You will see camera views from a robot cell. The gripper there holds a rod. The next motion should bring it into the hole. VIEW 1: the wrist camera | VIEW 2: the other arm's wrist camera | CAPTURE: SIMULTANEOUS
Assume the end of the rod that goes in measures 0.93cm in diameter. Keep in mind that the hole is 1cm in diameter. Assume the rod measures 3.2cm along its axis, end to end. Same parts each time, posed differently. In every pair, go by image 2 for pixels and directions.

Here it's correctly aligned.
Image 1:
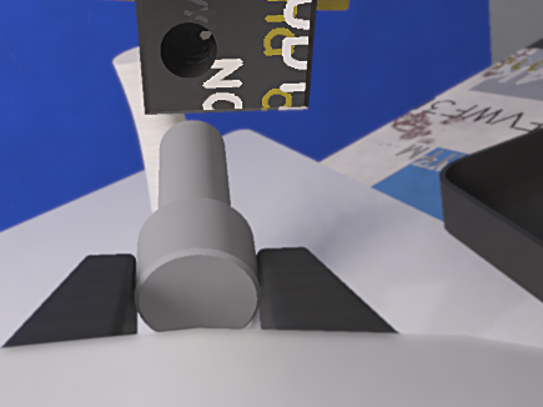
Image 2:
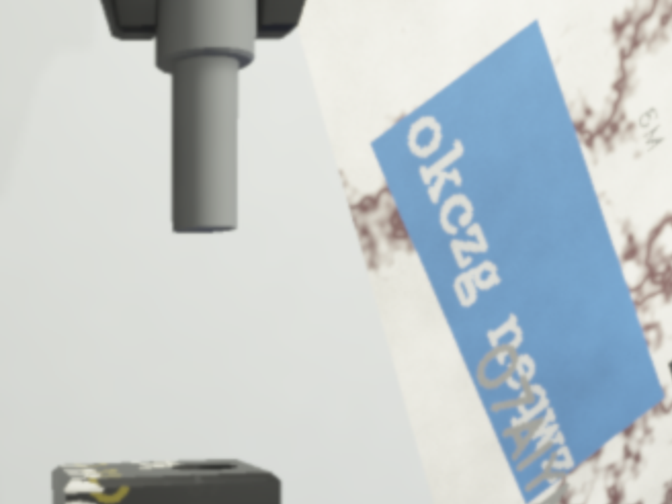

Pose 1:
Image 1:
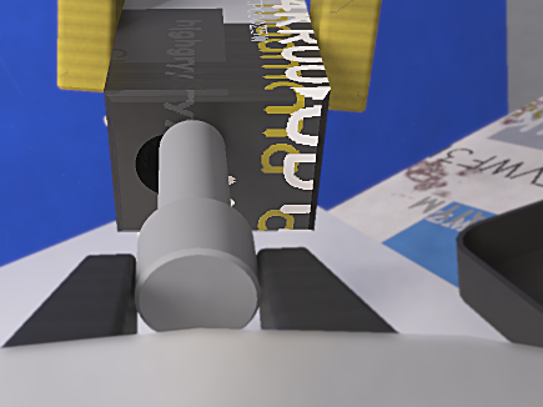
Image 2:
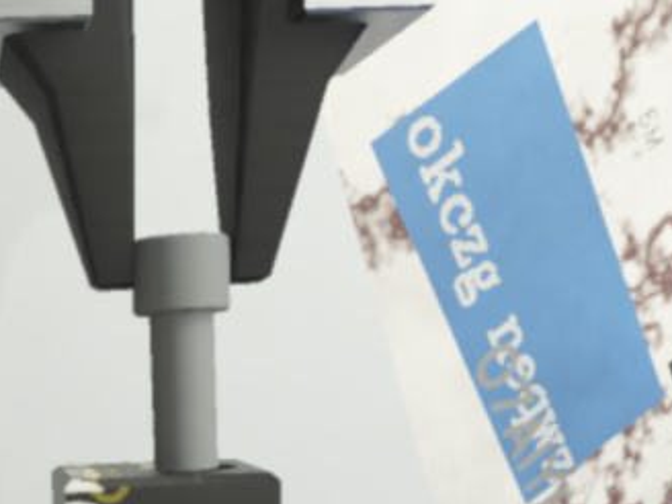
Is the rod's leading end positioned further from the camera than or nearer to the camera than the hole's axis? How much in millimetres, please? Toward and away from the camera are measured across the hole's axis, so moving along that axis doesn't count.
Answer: nearer, 3 mm

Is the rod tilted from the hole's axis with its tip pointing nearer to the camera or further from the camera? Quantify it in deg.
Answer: nearer, 1°

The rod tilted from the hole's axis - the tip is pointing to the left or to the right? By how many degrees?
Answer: right, 2°

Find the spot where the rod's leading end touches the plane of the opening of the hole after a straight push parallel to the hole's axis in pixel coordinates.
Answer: x=186, y=469

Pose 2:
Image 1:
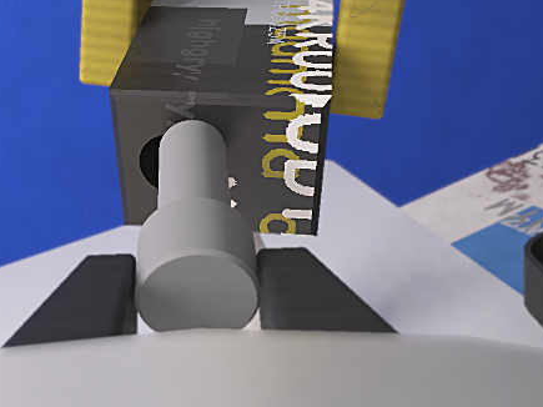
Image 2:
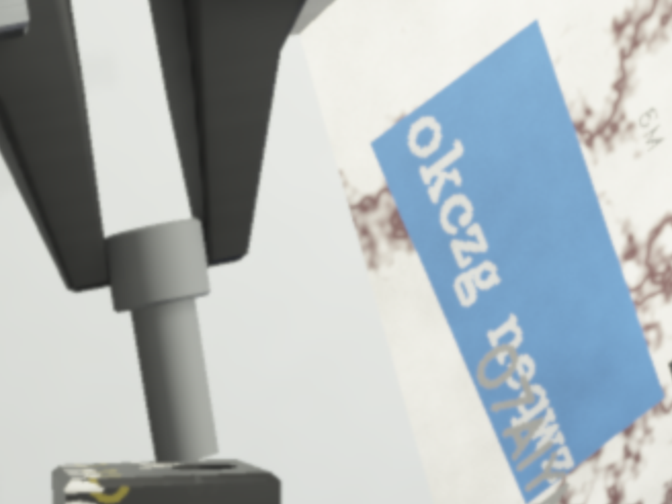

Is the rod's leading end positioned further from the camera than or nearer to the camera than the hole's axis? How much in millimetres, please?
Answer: nearer, 4 mm

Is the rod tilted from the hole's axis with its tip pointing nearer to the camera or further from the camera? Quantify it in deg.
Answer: further, 2°

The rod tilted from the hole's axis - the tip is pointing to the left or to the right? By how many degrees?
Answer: right, 9°

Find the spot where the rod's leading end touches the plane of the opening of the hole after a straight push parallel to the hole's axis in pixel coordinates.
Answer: x=187, y=470

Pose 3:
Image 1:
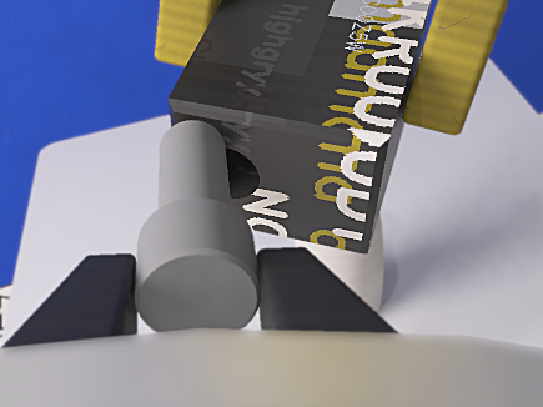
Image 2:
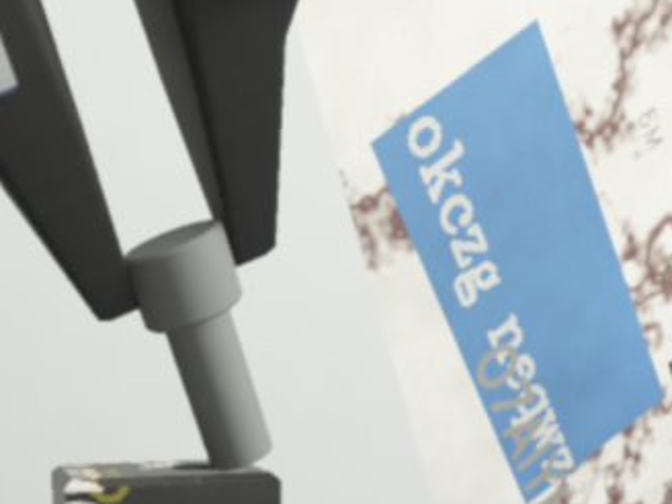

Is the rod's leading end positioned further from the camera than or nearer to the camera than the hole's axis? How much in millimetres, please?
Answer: nearer, 4 mm

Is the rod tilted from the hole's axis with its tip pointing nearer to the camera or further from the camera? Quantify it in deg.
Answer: further, 17°

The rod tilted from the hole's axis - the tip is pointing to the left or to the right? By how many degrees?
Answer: right, 17°

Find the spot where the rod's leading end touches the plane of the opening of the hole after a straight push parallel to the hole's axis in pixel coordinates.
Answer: x=241, y=469

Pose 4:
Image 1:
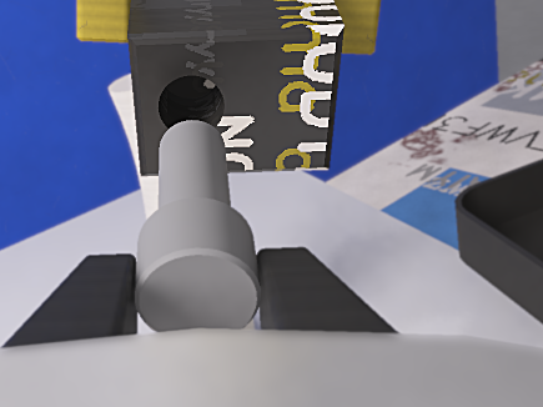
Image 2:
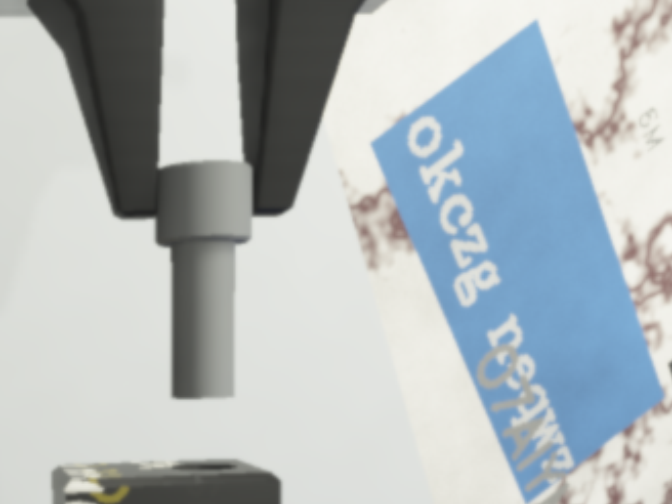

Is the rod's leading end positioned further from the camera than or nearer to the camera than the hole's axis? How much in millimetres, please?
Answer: further, 1 mm

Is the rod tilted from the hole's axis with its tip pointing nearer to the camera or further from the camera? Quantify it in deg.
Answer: 0°

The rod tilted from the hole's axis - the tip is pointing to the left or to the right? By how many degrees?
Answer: 0°

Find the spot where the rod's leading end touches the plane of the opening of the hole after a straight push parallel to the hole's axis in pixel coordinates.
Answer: x=202, y=466

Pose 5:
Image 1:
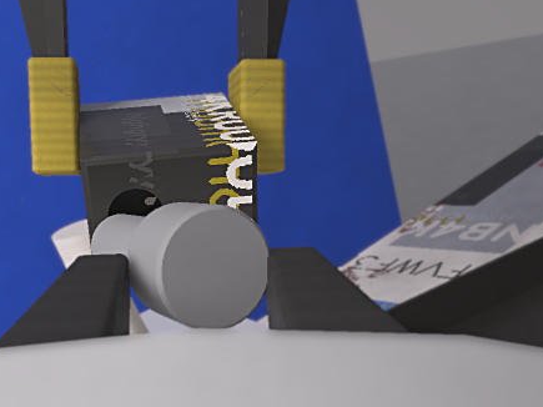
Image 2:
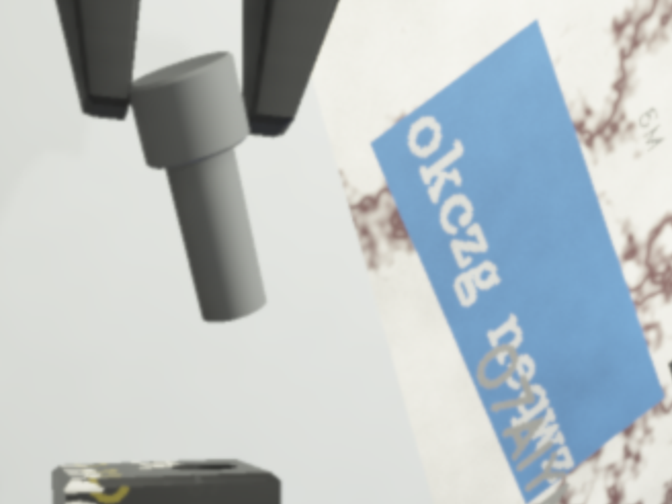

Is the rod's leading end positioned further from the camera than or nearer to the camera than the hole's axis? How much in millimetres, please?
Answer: nearer, 4 mm

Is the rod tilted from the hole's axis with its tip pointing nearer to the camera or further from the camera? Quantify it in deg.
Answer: further, 21°

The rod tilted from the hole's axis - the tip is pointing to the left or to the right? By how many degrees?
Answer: right, 13°

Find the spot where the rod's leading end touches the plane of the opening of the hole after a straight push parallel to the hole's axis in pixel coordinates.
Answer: x=232, y=469
